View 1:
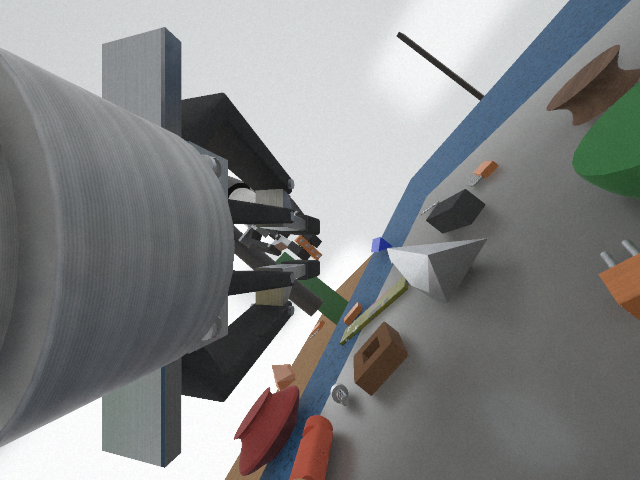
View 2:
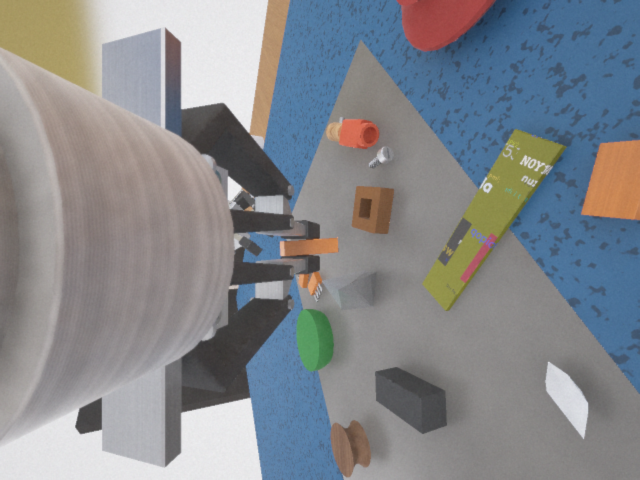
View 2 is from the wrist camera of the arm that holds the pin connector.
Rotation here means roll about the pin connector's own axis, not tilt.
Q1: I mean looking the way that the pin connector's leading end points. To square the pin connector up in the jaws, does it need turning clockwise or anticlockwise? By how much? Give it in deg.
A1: Clockwise, 4°

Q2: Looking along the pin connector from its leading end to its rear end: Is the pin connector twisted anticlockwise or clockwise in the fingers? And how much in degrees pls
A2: Clockwise, 4°

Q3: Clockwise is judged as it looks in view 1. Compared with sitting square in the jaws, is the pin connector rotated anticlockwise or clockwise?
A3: Clockwise

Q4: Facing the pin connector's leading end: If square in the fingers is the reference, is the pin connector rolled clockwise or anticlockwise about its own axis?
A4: Clockwise
